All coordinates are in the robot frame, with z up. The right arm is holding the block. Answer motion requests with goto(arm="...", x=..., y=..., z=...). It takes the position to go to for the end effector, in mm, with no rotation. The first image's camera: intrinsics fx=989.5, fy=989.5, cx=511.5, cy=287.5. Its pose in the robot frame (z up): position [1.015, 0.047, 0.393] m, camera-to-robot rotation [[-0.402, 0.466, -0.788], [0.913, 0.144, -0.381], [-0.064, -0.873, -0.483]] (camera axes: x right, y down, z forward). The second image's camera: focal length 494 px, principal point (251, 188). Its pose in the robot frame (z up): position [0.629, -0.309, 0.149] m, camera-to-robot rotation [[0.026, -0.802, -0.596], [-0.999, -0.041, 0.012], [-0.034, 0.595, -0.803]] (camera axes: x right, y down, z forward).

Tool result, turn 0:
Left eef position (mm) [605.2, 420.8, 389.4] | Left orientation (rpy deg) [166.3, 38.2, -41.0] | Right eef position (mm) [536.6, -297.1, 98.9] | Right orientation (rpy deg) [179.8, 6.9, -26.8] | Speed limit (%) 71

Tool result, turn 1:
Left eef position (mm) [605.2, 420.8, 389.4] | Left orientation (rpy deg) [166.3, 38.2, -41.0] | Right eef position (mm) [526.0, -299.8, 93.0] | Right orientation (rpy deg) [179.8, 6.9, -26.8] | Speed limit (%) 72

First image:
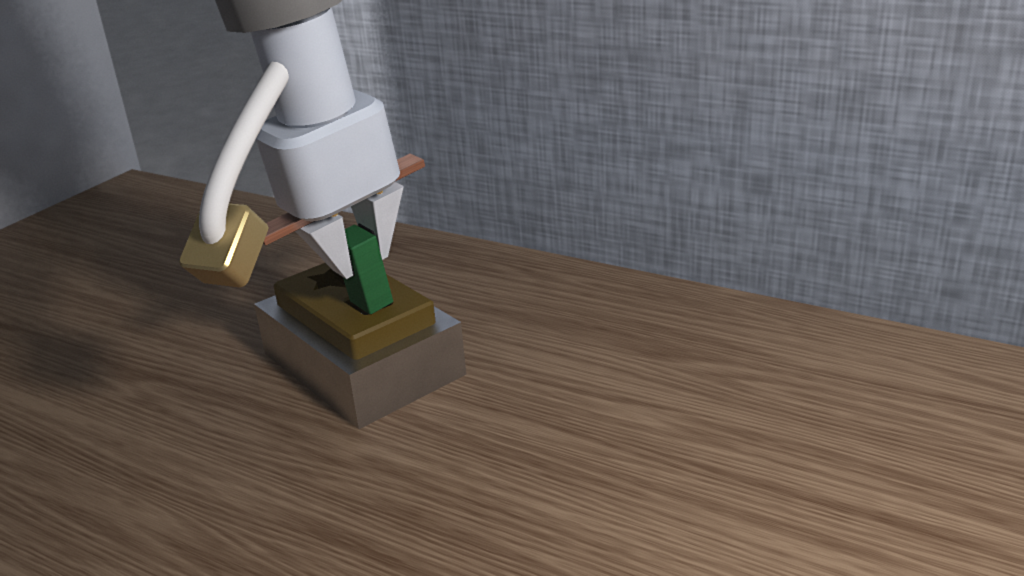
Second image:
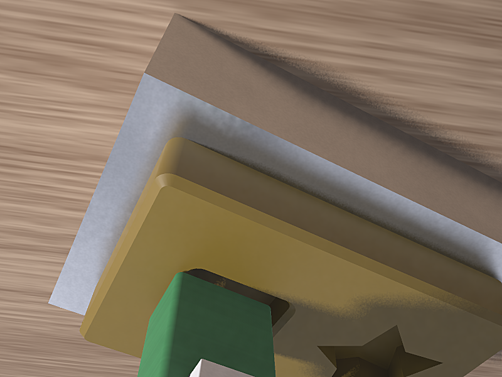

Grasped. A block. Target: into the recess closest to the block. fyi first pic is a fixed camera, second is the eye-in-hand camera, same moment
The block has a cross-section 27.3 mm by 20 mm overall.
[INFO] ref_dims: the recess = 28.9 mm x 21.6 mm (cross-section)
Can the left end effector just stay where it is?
goto(arm="left", x=605.2, y=420.8, z=389.4)
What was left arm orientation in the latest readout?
[166.3, 38.2, -41.0]
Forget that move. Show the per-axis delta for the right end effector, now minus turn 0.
[-10.6, -2.7, -5.9]
